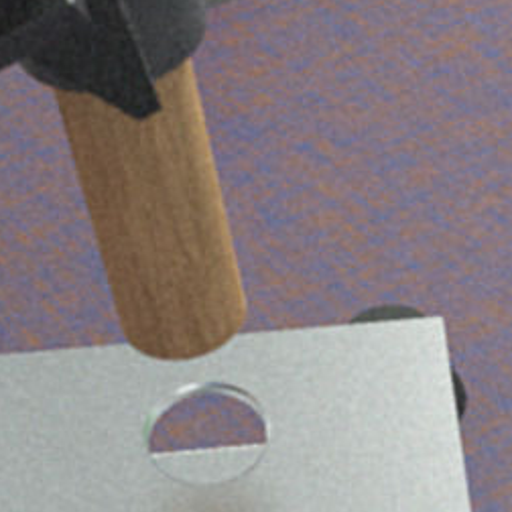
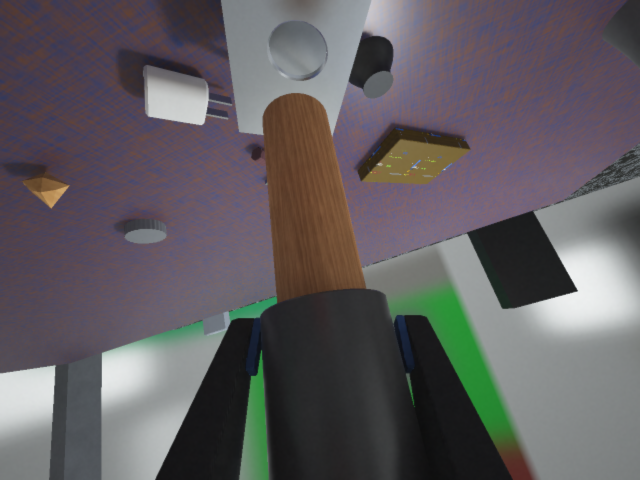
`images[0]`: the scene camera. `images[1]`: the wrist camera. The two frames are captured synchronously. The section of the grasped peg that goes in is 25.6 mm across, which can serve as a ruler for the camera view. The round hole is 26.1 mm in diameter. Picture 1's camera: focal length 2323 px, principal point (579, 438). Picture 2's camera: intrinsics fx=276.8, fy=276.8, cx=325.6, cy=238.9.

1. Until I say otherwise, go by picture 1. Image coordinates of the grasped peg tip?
(183, 315)
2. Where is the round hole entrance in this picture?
(207, 433)
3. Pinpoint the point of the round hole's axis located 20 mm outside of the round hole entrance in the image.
(199, 379)
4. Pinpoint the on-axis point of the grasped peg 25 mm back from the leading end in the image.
(161, 226)
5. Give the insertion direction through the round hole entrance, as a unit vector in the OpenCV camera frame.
[-0.05, 0.57, 0.82]
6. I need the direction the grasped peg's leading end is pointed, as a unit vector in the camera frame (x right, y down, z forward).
[0.05, 0.66, 0.75]
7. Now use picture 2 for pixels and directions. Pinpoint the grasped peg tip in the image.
(295, 122)
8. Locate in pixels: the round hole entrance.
(297, 53)
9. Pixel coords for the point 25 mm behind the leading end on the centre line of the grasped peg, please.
(303, 172)
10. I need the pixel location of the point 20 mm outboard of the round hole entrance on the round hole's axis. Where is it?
(296, 84)
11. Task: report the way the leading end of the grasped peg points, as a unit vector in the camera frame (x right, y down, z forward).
[-0.16, -0.89, 0.43]
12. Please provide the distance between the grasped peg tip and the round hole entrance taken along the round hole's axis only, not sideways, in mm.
42.4
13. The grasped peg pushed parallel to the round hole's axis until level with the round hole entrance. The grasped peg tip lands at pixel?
(297, 50)
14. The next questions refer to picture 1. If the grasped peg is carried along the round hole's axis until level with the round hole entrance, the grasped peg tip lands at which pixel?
(201, 433)
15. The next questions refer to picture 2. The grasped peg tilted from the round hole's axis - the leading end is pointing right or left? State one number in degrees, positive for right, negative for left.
-8
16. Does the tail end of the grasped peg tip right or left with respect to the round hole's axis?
right
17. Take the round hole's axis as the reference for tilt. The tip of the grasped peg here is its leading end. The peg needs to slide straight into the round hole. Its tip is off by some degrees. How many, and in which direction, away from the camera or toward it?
4 degrees, away from the camera.
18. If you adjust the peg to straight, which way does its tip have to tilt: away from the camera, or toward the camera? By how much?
Toward the camera, 4 degrees
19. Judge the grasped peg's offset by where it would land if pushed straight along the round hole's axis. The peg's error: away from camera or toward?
Toward the camera.
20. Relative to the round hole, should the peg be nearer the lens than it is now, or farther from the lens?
Farther
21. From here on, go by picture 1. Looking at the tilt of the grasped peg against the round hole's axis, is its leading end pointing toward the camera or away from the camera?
toward
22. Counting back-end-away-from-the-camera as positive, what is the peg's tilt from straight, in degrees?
8 degrees
